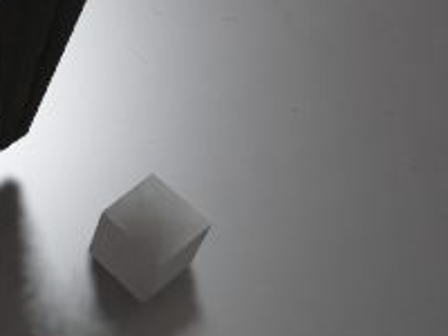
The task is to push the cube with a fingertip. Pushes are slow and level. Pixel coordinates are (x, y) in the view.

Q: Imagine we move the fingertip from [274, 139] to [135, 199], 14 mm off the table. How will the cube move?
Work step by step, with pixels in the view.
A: In the view, it goes mostly left.
The center of mass is at [147, 237]. Projected to the push's height, it's at [151, 230].
The push's line passes above the center of mass.
Pushing left, above the center of mass, turns it counterclockwise.
Answer: It slides, and turns counterclockwise by about 40° (seen from above).
